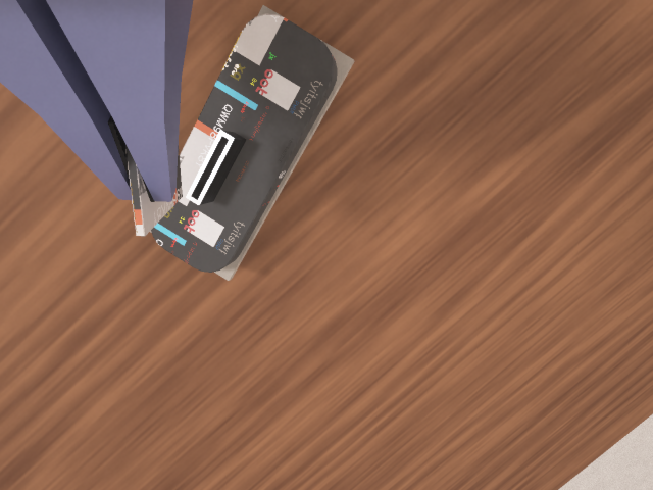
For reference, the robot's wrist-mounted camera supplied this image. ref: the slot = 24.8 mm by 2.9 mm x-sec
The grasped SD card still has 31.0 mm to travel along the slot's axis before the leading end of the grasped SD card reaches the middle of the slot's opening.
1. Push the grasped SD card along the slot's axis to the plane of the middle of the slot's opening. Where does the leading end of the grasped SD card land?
(215, 156)
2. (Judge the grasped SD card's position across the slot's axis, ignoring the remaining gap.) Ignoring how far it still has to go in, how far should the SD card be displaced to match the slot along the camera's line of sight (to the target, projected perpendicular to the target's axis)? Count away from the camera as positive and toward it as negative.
+3 mm
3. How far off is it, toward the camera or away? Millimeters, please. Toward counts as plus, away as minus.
+3 mm
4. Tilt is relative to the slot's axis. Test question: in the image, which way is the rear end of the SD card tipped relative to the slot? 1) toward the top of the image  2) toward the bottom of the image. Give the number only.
2
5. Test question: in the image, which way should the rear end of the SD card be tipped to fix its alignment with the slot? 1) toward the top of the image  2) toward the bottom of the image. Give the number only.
1
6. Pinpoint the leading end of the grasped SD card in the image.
(175, 156)
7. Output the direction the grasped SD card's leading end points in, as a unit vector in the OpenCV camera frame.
[0.00, -0.39, 0.92]
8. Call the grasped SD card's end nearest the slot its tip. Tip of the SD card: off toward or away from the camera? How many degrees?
Away, 8°
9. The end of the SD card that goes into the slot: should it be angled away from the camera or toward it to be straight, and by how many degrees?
Toward the camera, 8°
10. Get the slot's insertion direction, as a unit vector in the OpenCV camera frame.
[0.15, -0.18, 0.97]
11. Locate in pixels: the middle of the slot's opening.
(209, 168)
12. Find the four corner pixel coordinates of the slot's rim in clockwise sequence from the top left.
(222, 135), (229, 139), (197, 200), (190, 196)
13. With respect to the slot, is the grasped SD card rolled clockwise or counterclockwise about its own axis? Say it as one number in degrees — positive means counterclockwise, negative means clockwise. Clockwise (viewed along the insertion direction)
27
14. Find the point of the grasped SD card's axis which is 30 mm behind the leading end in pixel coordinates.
(137, 185)
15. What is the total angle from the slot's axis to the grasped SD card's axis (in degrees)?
15°
